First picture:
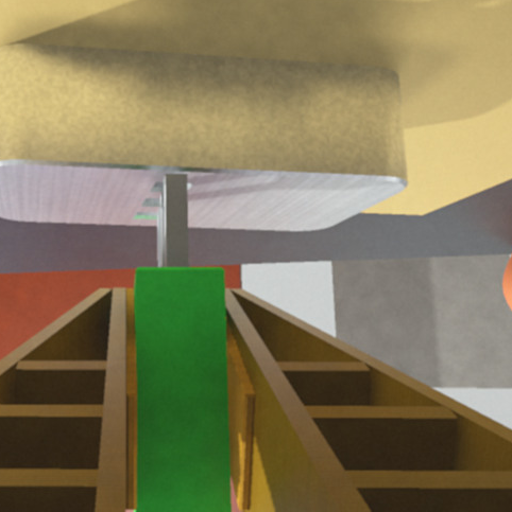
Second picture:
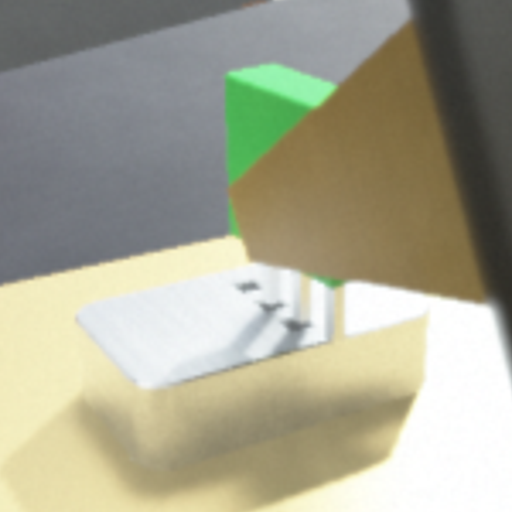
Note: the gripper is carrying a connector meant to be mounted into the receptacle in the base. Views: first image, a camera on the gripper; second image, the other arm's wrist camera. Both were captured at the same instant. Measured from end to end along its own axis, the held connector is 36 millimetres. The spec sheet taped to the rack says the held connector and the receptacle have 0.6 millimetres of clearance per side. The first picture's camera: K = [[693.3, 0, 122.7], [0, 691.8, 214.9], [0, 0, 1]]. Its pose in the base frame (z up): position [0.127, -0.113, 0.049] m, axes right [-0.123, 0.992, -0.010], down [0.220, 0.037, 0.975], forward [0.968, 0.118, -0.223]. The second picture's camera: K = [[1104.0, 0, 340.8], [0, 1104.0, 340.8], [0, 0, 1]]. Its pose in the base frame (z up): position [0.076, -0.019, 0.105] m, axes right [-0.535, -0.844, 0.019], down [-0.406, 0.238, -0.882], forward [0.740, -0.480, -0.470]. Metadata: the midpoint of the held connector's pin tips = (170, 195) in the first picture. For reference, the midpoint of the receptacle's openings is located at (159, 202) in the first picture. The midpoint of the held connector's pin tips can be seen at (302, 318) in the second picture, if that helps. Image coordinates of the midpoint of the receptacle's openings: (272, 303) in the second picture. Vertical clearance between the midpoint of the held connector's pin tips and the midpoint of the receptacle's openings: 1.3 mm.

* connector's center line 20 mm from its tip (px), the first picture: (172, 361)
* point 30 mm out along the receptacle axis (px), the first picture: (160, 433)
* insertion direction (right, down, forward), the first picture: [0.01, -0.97, 0.22]
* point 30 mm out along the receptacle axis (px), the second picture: (269, 123)
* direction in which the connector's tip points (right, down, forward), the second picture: [-0.01, 0.88, 0.47]
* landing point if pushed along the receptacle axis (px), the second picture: (302, 325)
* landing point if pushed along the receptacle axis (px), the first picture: (170, 185)
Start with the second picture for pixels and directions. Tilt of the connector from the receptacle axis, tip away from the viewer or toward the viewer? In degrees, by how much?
0°
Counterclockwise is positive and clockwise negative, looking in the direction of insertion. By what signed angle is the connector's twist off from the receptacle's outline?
+7°
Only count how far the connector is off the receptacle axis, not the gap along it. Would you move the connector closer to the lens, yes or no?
No
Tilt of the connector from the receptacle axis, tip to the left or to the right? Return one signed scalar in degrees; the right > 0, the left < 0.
0
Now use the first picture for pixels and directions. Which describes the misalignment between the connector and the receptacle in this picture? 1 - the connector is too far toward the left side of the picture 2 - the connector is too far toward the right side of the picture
2
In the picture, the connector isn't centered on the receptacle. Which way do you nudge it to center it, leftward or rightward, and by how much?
Leftward, 1 mm
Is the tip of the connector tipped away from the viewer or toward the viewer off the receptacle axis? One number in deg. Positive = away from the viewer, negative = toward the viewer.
0
